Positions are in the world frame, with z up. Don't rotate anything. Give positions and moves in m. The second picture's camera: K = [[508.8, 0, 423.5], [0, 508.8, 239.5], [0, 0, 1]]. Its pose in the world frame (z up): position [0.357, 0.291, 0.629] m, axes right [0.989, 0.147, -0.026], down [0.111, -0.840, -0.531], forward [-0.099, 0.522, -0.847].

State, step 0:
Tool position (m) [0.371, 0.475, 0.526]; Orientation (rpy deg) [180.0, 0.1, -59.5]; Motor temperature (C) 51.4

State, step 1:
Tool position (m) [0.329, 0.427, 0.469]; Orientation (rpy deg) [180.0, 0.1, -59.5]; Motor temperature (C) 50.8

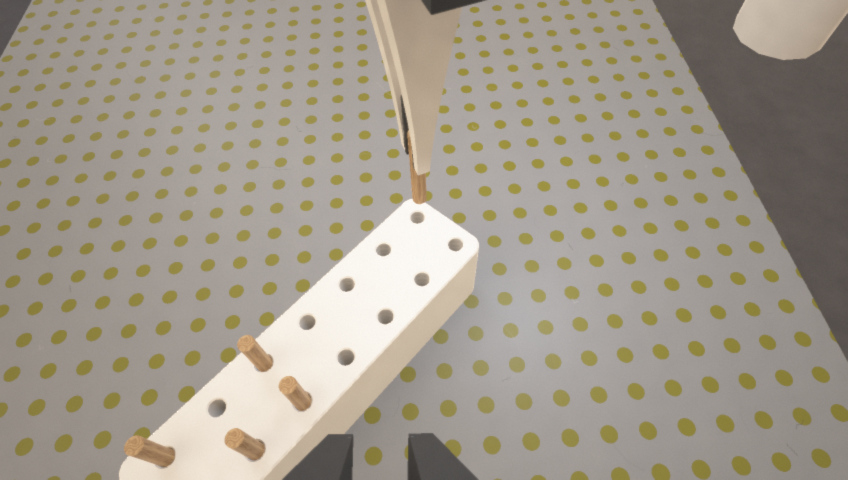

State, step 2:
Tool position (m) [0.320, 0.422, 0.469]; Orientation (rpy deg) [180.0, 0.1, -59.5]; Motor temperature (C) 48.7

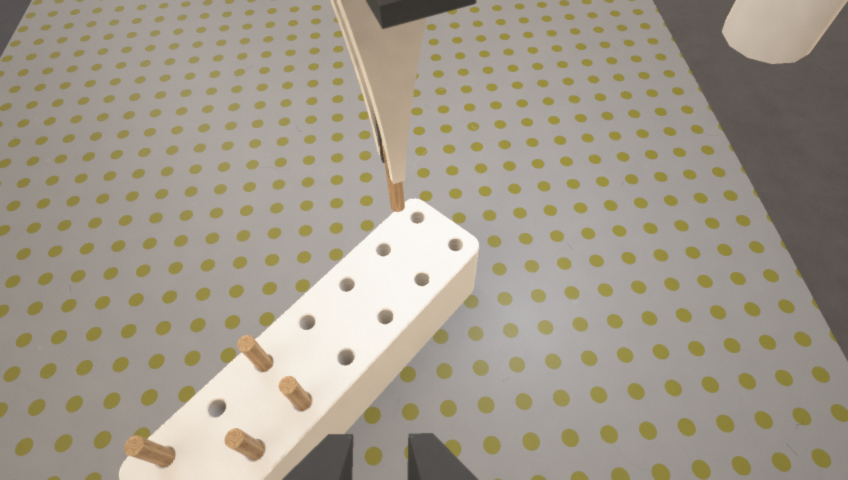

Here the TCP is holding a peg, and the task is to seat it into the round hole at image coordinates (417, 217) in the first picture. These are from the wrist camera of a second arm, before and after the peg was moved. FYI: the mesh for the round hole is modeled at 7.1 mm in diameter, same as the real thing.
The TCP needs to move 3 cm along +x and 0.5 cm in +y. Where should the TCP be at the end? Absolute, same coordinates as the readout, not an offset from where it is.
[0.350, 0.427, 0.469]
